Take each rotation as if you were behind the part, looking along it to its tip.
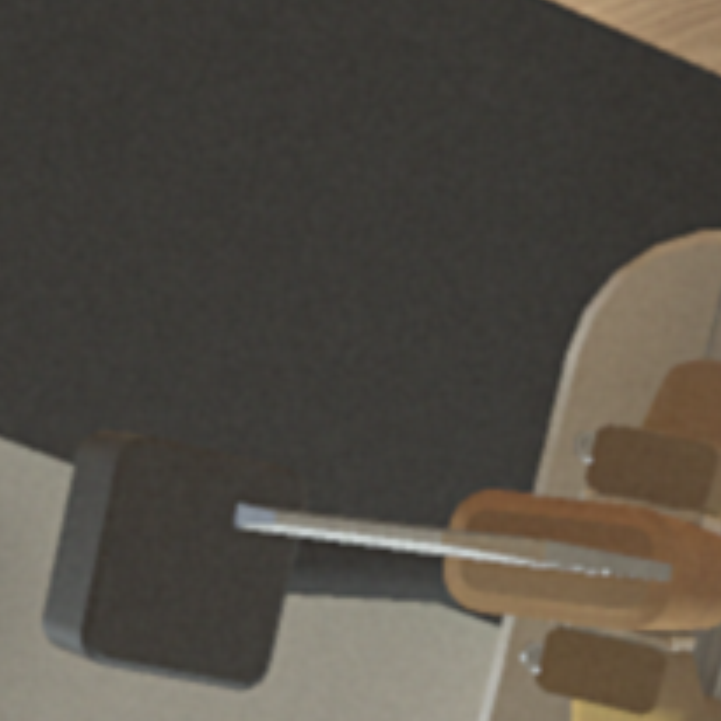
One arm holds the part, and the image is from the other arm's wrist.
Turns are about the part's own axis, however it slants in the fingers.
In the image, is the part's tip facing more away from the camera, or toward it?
Toward
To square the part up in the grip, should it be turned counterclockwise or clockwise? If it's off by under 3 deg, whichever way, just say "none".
Counterclockwise
